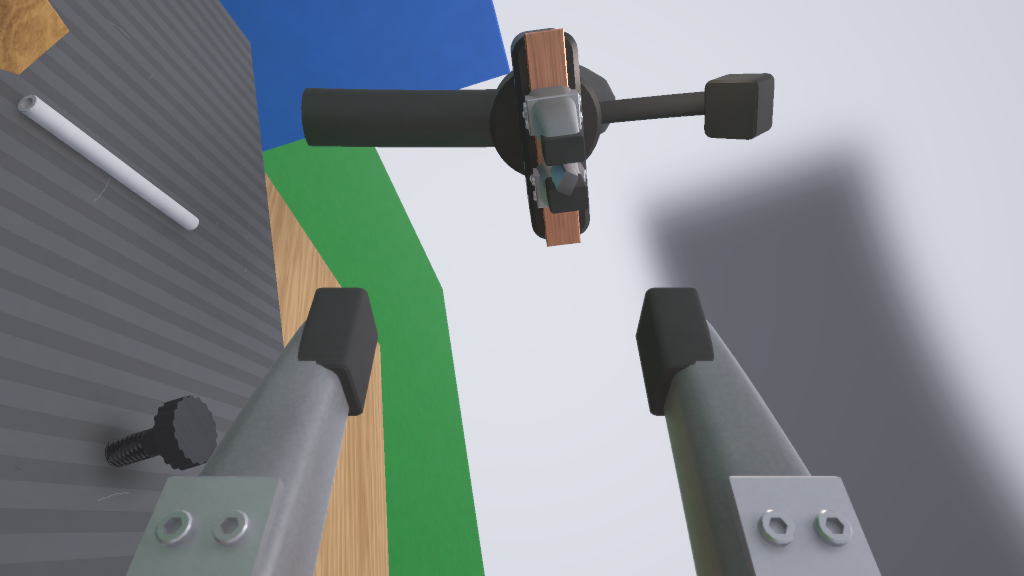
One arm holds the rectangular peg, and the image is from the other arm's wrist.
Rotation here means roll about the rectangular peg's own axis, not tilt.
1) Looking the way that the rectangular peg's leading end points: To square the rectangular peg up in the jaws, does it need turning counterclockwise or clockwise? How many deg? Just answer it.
Clockwise, 29°
